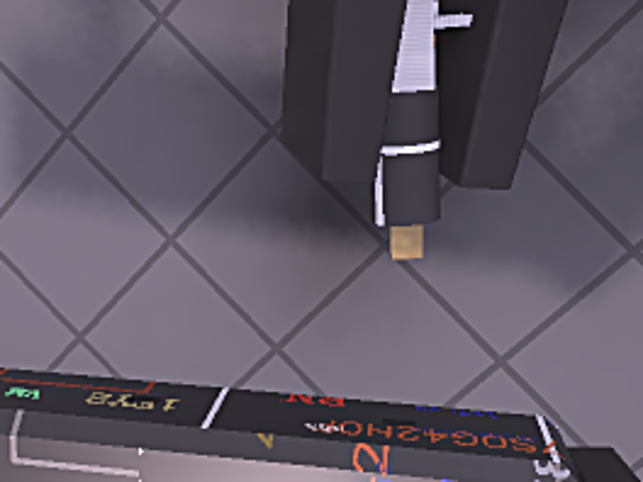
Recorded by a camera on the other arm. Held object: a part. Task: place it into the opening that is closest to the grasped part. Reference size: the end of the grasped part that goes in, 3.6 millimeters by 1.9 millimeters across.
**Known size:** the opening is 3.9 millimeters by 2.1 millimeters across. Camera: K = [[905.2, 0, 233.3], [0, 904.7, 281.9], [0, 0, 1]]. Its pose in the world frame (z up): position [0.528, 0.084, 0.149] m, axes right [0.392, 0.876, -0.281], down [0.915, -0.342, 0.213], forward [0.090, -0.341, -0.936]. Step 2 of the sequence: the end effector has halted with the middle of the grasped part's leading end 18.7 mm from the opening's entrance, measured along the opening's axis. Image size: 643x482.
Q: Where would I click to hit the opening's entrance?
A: (398, 422)
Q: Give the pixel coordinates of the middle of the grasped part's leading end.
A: (407, 256)
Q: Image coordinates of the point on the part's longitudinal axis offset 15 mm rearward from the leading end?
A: (403, 131)
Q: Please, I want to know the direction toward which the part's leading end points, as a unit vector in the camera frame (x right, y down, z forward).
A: [0.10, 0.93, 0.35]
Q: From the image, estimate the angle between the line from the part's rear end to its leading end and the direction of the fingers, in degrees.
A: 12
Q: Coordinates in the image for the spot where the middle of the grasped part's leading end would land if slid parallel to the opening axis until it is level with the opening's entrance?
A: (396, 403)
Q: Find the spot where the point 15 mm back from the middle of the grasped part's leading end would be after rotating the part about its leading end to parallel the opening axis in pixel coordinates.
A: (416, 129)
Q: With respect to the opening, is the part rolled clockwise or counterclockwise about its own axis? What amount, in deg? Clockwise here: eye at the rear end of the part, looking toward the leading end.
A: Can't tell exactly from this view: probably between 8° clockwise and 29° counterclockwise. I'd look again from closer, or from another side.
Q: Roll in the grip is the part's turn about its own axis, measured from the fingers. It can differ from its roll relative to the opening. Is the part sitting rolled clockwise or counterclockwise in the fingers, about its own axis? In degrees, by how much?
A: Hard to tell from this view: somewhere between 42° clockwise and 5° clockwise. I'd look again from closer, or from another side.
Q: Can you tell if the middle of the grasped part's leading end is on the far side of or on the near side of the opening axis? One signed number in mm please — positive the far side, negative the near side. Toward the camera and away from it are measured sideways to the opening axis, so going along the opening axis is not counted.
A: 6
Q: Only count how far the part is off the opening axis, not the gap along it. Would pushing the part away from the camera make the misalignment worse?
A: Yes
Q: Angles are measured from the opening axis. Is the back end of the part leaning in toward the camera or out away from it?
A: toward
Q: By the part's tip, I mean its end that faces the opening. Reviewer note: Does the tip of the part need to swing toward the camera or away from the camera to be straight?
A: The tip needs to swing 8° toward the camera.
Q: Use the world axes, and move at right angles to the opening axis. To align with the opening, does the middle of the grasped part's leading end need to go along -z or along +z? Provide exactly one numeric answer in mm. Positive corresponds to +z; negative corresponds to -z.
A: 6
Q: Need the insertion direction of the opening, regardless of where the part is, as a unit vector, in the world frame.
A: [0.90, -0.44, -0.01]
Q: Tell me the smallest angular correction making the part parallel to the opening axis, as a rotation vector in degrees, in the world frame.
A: [-4, -8, -5]
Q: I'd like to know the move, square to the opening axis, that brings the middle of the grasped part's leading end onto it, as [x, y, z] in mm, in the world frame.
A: [0.5, 0.8, 6.2]
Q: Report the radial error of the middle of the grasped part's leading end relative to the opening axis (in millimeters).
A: 6
